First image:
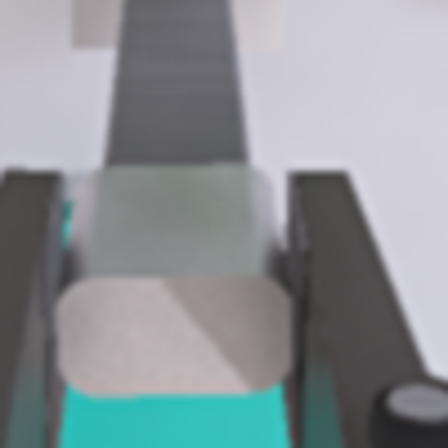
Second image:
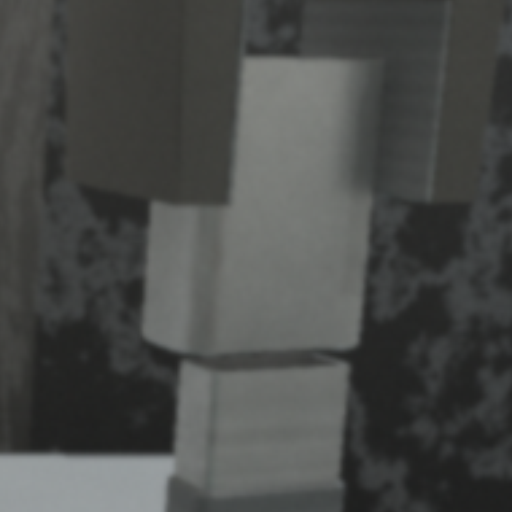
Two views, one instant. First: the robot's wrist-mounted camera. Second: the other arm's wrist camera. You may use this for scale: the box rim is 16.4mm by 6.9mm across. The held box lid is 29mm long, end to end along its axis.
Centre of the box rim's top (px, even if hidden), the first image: x=176, y=234
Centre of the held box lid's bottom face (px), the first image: x=175, y=216
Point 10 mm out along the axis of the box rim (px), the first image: x=176, y=271
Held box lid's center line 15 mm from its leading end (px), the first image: x=174, y=273
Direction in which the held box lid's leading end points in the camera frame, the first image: [0.00, -0.36, 0.93]
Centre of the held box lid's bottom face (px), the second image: x=249, y=340
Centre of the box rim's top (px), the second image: x=265, y=362
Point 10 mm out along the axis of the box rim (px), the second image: x=273, y=266
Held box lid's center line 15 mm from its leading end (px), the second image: x=261, y=197
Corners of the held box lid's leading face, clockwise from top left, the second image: x=129, y=334, x=301, y=325, x=372, y=347, x=192, y=357
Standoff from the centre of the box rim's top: 1.7 mm
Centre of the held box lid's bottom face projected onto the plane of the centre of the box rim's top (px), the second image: x=248, y=356
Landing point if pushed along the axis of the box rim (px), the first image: x=175, y=210

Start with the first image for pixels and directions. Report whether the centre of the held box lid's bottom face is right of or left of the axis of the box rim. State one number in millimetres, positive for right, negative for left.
-0.2

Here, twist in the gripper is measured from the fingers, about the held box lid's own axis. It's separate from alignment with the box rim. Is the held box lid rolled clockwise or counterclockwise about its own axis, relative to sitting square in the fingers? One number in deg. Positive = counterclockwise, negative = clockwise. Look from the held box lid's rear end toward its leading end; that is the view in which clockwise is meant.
+2

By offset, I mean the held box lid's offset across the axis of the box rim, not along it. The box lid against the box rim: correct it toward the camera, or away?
away

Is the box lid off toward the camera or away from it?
toward

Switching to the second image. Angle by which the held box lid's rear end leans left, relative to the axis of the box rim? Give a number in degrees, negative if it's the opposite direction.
0
